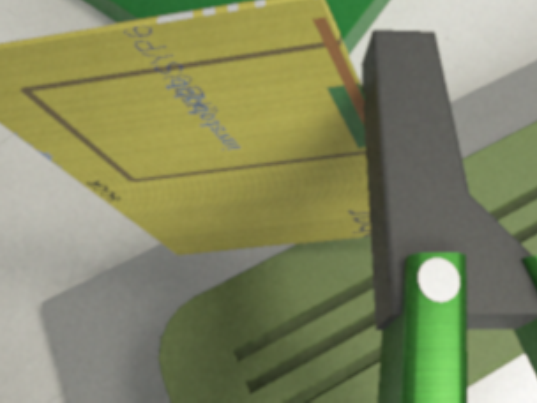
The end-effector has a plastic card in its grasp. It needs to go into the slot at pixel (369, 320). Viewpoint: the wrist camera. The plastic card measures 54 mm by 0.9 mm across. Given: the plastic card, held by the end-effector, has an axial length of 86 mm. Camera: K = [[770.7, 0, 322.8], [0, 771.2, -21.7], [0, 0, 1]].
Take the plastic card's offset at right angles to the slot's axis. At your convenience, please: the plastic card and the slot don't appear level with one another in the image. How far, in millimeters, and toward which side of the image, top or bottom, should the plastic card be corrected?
Toward the bottom, 13.9 mm

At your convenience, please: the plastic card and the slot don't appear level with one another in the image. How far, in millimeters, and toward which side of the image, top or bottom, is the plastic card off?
Toward the top, 13.9 mm

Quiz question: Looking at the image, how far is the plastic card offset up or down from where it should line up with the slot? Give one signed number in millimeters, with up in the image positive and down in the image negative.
+13.9 mm

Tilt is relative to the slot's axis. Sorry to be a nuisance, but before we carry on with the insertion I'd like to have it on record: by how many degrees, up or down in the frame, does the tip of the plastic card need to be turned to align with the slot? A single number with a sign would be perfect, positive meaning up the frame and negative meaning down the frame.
+2°

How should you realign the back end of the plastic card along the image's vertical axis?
Tilt it down

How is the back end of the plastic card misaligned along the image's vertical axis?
Tilted up

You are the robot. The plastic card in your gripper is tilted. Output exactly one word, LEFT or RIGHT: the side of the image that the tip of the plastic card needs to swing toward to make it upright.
LEFT

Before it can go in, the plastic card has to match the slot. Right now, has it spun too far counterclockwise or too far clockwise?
clockwise

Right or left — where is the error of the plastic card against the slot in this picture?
Left
